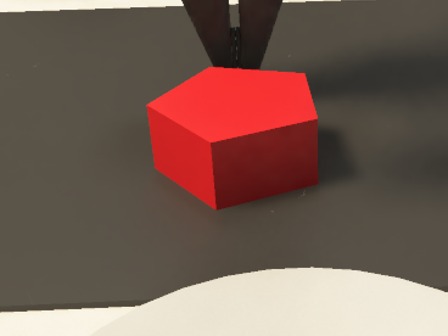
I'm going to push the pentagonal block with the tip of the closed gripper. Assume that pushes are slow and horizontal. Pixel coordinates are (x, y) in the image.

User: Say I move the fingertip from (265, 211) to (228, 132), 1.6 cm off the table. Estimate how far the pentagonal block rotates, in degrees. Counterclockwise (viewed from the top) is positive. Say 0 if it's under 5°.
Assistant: -24
